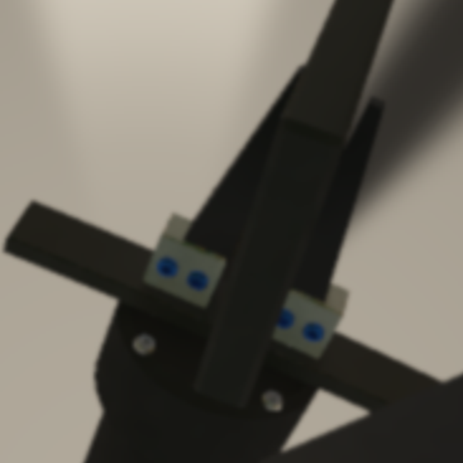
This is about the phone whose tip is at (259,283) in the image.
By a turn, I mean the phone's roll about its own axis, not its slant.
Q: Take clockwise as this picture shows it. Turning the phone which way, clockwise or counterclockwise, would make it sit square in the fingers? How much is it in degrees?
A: clockwise, 5.1°
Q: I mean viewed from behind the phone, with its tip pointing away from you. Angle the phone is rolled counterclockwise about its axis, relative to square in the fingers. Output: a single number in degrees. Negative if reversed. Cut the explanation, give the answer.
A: -5.1
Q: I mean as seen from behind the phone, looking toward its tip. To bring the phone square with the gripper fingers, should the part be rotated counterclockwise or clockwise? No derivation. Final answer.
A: counterclockwise
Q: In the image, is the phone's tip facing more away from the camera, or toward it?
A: toward
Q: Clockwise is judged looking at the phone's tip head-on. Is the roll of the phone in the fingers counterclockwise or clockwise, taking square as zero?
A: counterclockwise
